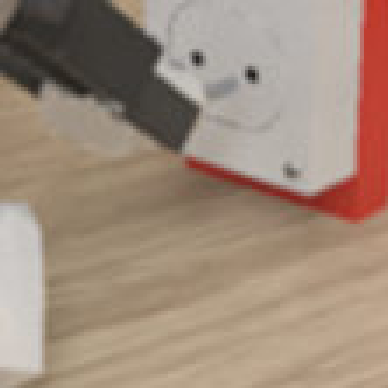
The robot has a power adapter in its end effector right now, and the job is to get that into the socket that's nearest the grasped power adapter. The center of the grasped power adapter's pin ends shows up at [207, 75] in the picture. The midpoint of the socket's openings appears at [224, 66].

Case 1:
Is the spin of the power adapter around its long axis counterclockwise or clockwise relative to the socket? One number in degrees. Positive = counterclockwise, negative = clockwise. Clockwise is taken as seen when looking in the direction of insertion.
+0.3
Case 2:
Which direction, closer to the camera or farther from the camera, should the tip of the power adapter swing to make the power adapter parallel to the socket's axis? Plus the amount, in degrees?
1.7° farther
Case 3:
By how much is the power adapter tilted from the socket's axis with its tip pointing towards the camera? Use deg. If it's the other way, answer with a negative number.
+1.7
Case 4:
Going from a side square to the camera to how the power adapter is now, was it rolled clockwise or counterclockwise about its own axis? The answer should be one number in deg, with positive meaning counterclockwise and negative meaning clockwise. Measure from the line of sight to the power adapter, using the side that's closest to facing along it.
-28.2
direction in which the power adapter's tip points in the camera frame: [0.62, -0.22, 0.75]
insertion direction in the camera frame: [0.59, -0.23, 0.77]
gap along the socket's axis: 9 mm
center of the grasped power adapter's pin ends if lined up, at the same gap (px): [203, 74]
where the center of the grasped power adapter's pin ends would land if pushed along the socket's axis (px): [227, 67]
